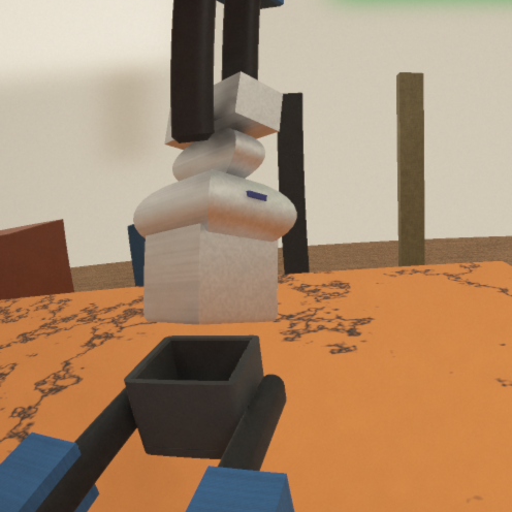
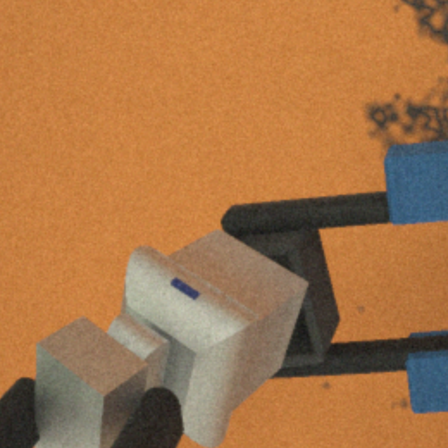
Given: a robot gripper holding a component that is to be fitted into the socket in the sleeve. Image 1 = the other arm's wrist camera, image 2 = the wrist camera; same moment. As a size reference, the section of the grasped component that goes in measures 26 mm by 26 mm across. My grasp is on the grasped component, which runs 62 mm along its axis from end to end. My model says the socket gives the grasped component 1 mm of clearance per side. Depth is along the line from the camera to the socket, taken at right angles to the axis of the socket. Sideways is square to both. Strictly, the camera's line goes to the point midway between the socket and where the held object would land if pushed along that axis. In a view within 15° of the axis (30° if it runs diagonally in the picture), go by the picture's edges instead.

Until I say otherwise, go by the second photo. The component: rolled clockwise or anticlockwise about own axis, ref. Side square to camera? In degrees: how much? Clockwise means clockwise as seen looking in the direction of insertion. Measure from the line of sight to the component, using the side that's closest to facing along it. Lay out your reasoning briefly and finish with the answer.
Across its tip, its midline runs from (211, 272) to (294, 324)
Square to the camera, that would run from (222, 255) to (281, 340)
So it's rolled about 30° anticlockwise
Final answer: 30° anticlockwise
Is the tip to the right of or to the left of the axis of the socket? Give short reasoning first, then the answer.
Tip at (251, 297), socket at (250, 313)
Gap along the axis ≈ 13.3 mm
Pushed straight in, it lands at (266, 277)
Its miss has a component of 19.5 px to the right
Scale that way ≈ 3.69 px/mm
Offset = 19.5 / 3.69 = 5.3 mm
Final answer: right
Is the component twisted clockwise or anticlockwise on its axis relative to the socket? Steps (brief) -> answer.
Across its tip, its midline runs from (211, 272) to (294, 324)
Matched to the socket, that would run from (212, 298) to (294, 297)
So it's rolled about 33° clockwise
Final answer: clockwise
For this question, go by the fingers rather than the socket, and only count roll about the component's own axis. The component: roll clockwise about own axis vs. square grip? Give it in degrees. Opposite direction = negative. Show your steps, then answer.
Across its tip, its midline runs from (211, 272) to (294, 324)
Square in the fingers, that would run from (210, 288) to (296, 307)
So it's rolled about 21° clockwise
Final answer: 21
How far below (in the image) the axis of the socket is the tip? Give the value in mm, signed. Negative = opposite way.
-10.1
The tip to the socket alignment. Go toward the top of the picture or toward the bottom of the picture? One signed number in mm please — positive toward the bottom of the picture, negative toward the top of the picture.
10.1
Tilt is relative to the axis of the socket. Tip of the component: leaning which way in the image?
Right
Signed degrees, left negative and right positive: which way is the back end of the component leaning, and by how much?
-18°
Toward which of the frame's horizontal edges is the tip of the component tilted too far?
Toward the top edge
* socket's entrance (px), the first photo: (194, 357)
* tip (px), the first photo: (209, 321)
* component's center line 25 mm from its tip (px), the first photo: (211, 226)
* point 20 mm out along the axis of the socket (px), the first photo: (184, 290)
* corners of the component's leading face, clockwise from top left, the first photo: (147, 321), (216, 319), (274, 321), (199, 324)
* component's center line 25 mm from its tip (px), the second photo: (187, 344)
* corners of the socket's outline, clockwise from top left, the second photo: (188, 270), (287, 255), (314, 354), (217, 365)
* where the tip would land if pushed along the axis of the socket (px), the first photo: (216, 367)
